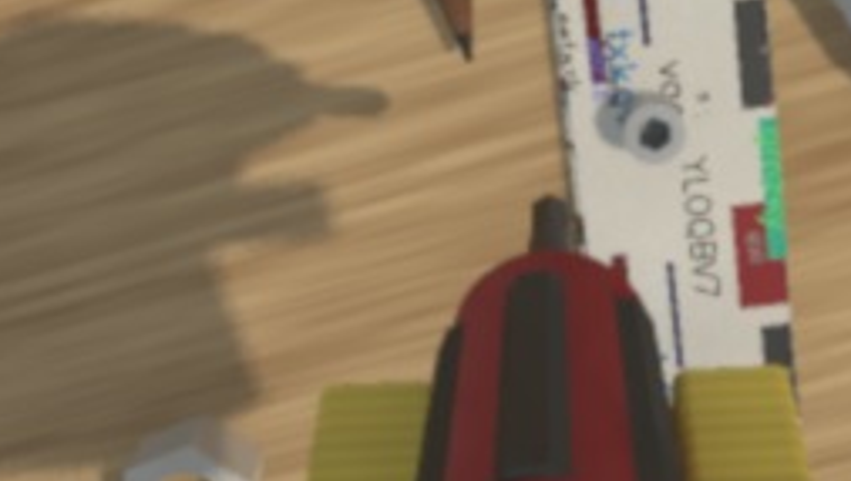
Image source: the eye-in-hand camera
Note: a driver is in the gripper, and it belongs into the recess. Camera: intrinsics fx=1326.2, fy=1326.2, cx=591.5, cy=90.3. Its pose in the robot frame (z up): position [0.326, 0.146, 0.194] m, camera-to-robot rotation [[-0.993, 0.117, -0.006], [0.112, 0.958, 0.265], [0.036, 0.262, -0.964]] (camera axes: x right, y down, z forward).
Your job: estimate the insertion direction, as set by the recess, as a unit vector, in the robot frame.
[0.00, 0.00, -1.00]
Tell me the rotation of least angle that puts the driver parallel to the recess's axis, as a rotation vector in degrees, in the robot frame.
[0, 0, 0]
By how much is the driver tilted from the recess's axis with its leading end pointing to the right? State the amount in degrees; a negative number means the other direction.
0
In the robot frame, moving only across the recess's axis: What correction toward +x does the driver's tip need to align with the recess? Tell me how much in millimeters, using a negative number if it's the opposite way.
-15
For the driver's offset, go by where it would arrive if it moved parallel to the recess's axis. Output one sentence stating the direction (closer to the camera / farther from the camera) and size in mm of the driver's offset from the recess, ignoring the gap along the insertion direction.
The driver is 3 mm closer to the camera.
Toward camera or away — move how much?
3 mm away from the camera.
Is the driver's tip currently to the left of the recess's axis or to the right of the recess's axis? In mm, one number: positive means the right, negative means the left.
-15
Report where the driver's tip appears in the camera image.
(549, 211)
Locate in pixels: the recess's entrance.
(654, 134)
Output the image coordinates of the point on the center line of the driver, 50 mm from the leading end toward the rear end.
(553, 419)
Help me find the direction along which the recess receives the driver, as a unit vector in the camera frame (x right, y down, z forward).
[-0.04, -0.26, 0.96]
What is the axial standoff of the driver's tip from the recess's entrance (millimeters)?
34 mm
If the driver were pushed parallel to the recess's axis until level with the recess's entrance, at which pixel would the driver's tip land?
(548, 129)
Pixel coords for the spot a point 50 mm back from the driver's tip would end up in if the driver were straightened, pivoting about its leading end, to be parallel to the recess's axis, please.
(553, 419)
